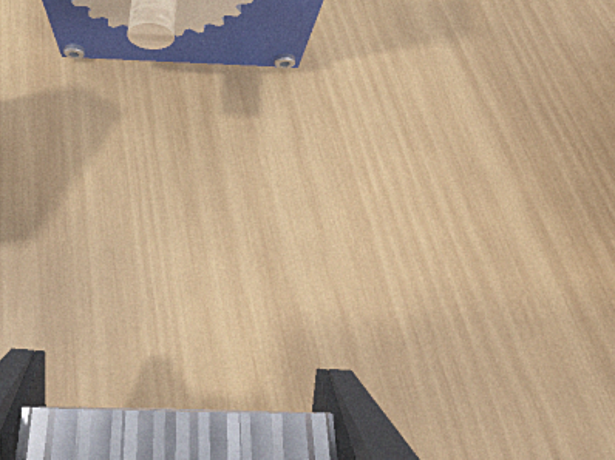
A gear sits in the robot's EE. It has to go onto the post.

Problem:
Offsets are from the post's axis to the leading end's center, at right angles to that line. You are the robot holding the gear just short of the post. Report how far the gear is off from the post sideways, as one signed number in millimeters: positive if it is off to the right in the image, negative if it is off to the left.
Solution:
+10.2 mm

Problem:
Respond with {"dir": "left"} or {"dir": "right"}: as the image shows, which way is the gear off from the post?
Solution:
{"dir": "right"}

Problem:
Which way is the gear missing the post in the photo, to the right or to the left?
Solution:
It's missing it to the right.

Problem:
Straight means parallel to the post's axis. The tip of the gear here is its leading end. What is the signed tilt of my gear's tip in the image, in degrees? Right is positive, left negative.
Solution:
-2°

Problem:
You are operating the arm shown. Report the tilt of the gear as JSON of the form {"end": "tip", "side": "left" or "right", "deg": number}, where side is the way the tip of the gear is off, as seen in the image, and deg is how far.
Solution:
{"end": "tip", "side": "left", "deg": 2}

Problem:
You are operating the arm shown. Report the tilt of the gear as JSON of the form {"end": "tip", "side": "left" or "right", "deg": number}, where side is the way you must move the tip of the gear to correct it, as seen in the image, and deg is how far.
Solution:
{"end": "tip", "side": "right", "deg": 2}
